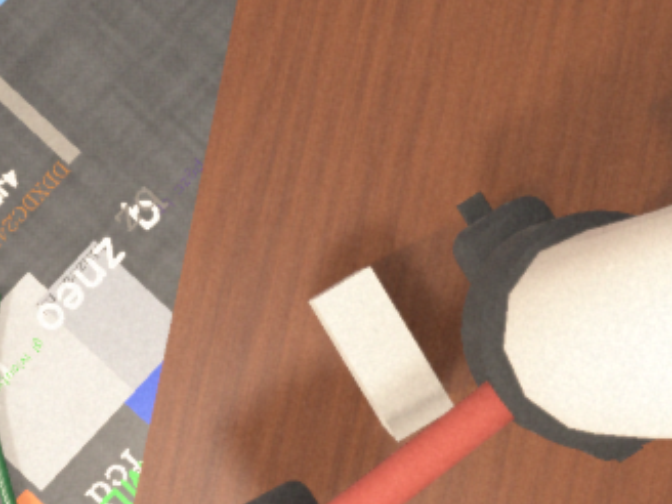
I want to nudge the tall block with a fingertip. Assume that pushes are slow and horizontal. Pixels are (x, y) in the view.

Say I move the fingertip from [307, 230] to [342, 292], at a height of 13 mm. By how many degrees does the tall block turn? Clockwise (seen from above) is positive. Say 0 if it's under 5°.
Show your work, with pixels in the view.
In the view, it goes mostly down.
The center of mass is at [377, 350]. Projected to the push's height, it's at [372, 349].
The push's line passes through the center of mass.
Pushing down, through the center of mass, slides it with almost no turn.
Answer: 0
